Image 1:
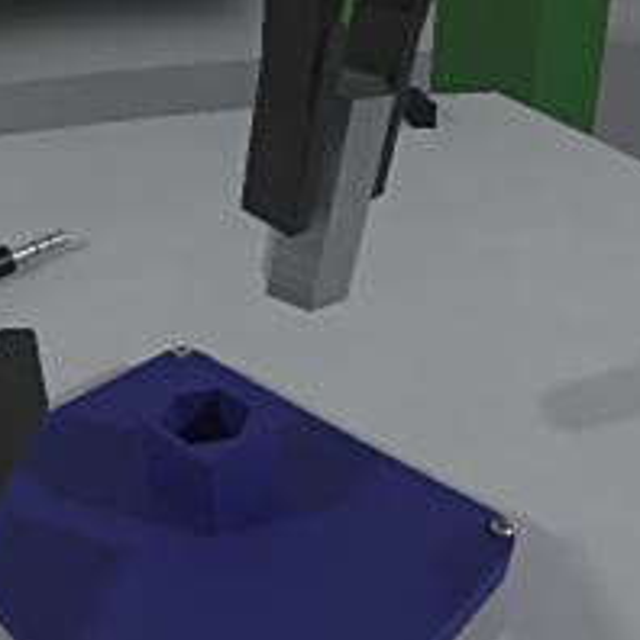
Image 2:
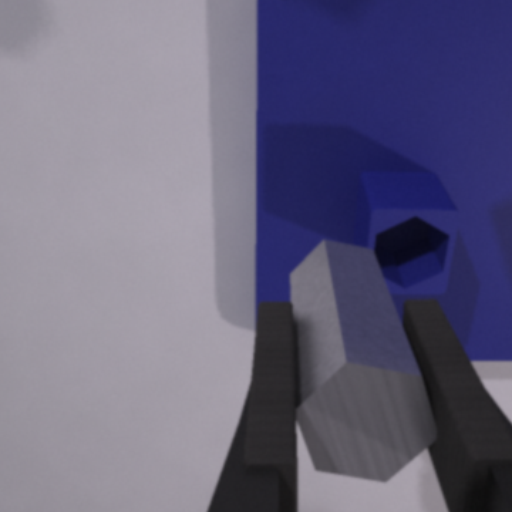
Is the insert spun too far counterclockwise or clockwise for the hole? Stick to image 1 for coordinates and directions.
Counterclockwise
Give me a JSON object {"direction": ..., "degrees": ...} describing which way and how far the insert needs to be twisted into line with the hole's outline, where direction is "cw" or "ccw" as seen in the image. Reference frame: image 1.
{"direction": "cw", "degrees": 19}
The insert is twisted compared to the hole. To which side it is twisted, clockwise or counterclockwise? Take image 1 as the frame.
Counterclockwise
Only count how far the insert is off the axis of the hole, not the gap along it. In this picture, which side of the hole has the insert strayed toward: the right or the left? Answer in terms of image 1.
It has strayed toward the right.
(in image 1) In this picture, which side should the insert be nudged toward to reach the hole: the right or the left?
It should be nudged toward the left.
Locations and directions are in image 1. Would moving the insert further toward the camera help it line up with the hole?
Yes
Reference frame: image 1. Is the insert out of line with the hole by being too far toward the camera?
No
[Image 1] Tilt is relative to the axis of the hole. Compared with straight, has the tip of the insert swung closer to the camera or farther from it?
farther
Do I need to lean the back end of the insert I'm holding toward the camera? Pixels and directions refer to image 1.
No.
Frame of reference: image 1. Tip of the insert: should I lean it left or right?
Right.
